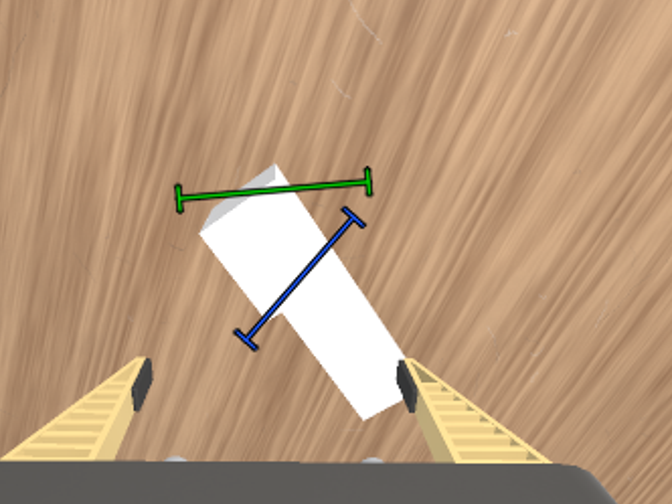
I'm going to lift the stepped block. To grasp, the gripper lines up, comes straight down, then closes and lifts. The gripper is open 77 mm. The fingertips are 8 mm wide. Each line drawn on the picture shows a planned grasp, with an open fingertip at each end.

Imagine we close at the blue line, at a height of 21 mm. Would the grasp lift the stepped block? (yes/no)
no
